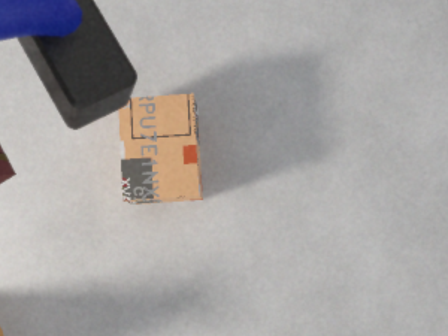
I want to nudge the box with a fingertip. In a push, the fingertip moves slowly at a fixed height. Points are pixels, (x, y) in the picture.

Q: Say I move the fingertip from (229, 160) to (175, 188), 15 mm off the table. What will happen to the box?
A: It slides, and turns clockwise by about 45° (seen from above).
